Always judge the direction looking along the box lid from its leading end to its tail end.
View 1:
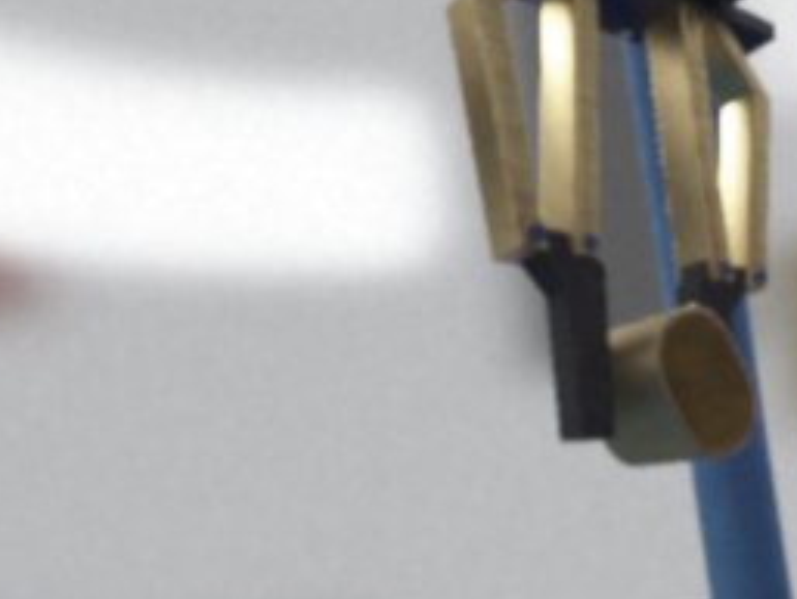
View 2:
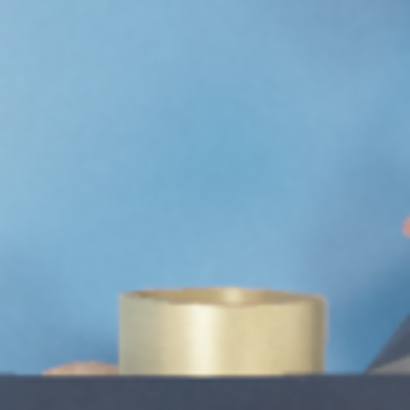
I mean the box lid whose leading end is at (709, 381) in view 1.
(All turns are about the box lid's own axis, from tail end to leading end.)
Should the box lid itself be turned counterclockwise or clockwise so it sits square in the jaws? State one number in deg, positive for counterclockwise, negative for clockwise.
-31
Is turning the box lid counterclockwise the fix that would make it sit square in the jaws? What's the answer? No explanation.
no
